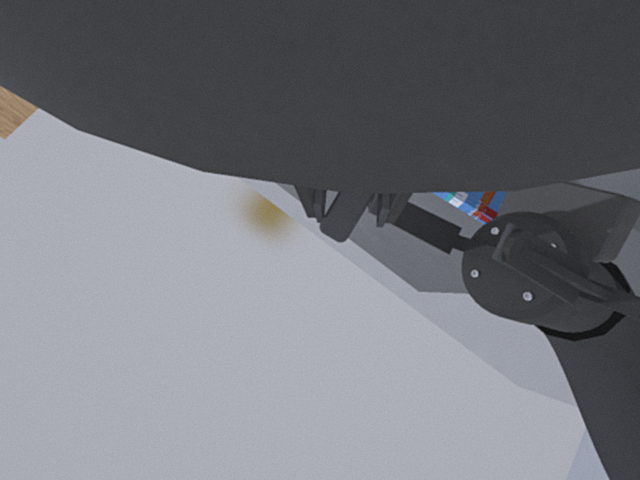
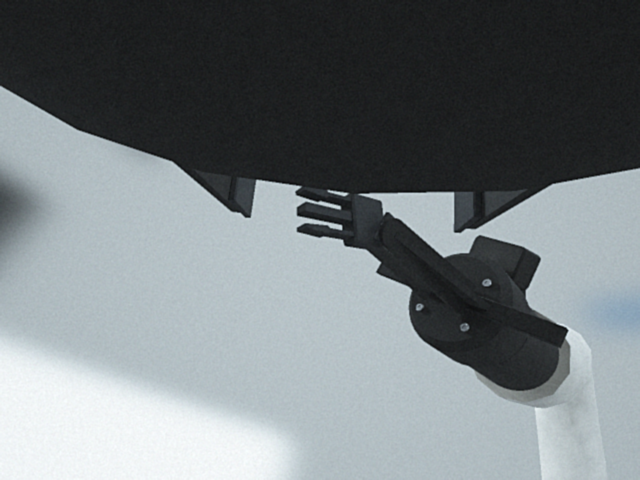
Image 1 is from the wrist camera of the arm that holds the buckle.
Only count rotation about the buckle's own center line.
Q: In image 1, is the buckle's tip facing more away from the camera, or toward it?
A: Away

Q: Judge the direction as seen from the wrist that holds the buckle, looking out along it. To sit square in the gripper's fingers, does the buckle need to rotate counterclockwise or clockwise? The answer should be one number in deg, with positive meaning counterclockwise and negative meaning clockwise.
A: +27
